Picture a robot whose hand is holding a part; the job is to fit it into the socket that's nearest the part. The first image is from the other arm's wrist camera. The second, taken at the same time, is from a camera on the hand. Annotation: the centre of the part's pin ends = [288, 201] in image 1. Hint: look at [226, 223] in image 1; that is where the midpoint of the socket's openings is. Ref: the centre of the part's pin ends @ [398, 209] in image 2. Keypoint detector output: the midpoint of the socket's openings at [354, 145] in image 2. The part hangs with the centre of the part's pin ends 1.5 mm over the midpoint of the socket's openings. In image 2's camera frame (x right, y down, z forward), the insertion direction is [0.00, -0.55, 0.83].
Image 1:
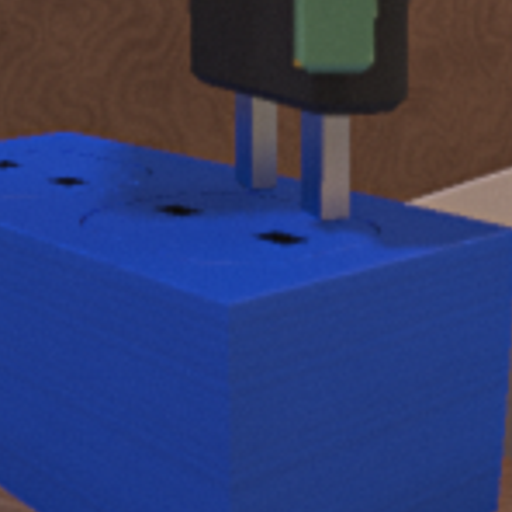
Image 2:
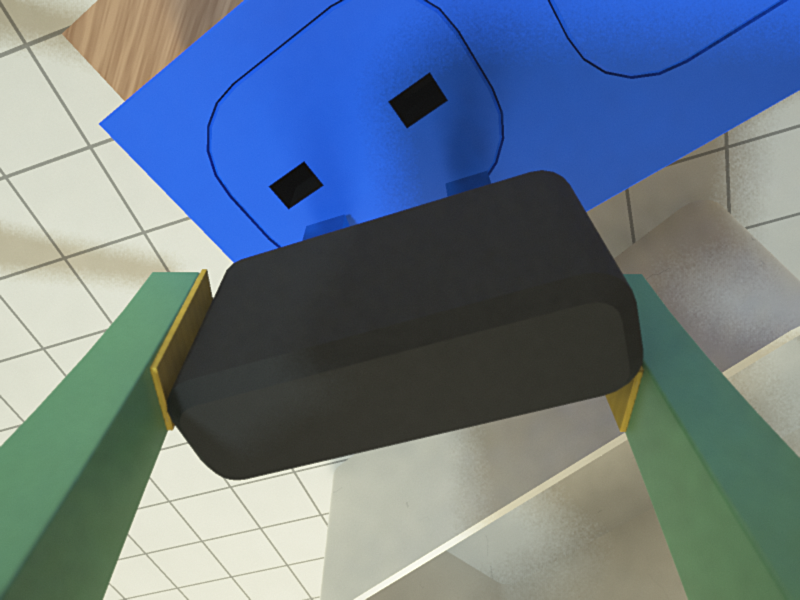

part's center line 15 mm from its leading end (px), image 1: [288, 96]
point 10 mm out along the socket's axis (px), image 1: [226, 151]
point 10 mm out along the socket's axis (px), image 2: [350, 171]
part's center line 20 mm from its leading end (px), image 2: [398, 278]
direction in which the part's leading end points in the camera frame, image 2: [0.00, -0.55, 0.84]
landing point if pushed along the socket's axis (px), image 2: [398, 205]
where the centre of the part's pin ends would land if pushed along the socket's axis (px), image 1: [288, 211]
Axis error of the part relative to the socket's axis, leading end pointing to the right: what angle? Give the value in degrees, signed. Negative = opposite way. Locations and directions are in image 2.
0
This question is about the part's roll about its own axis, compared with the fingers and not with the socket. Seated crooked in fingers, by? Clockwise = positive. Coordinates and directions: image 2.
-19°
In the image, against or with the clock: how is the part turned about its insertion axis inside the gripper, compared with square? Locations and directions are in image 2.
against the clock
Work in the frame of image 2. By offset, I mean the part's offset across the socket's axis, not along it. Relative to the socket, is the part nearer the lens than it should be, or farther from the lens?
Farther
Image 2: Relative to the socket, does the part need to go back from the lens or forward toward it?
Forward toward the lens, 8.8 mm.
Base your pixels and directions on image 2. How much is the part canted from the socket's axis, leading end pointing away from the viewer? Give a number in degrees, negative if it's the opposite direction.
0
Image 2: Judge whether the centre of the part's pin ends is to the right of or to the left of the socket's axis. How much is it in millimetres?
right, 7.1 mm
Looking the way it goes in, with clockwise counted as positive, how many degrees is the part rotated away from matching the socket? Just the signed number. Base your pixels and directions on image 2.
+17
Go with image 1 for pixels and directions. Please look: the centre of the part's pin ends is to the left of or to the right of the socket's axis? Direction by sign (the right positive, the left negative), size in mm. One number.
8.6
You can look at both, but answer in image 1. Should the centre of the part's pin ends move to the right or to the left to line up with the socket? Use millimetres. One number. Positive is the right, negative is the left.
-8.6
